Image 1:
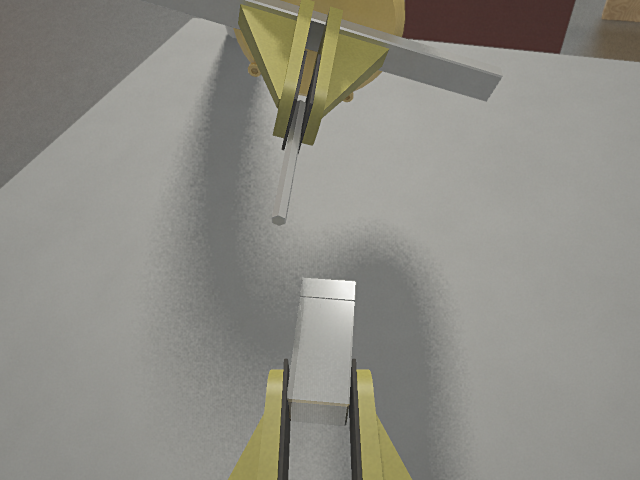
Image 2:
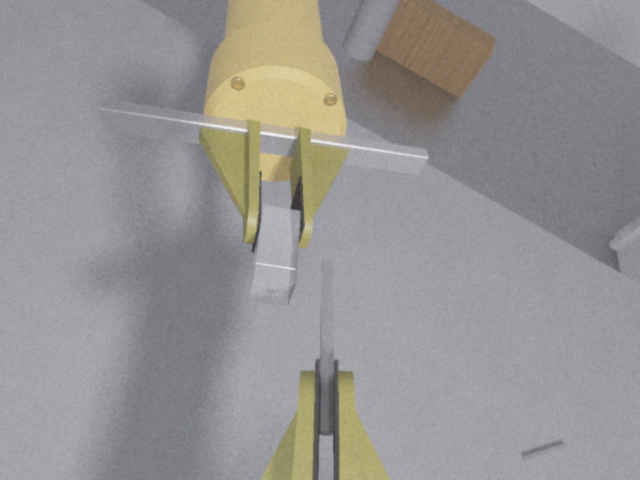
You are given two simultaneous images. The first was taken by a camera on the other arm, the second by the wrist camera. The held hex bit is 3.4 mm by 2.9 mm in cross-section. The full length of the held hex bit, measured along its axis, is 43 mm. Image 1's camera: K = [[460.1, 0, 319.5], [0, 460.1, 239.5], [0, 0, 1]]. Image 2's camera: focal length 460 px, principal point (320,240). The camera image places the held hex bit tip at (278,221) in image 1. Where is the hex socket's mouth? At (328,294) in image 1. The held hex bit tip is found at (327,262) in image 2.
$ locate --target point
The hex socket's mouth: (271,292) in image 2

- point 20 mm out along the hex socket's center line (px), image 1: (334,232)
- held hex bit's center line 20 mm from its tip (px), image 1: (290,159)
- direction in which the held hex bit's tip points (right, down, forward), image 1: [-0.08, 0.77, -0.64]
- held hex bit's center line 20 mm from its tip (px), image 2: (326,332)
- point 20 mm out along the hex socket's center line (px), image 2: (265,355)
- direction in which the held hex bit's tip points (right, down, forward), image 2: [0.01, -0.79, 0.61]
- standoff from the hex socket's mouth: 2.8 mm
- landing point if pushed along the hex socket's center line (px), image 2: (327,254)
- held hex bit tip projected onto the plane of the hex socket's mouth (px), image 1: (276,231)

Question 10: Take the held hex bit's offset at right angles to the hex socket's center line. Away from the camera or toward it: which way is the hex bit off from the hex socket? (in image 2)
toward

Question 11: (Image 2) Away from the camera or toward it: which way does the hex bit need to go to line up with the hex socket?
away

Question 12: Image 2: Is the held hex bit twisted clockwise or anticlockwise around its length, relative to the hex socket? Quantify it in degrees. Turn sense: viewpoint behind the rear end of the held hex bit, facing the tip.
Can't tell exactly from this view: somewhere between 9° clockwise and 23° anticlockwise. A closer look or another angle would help.
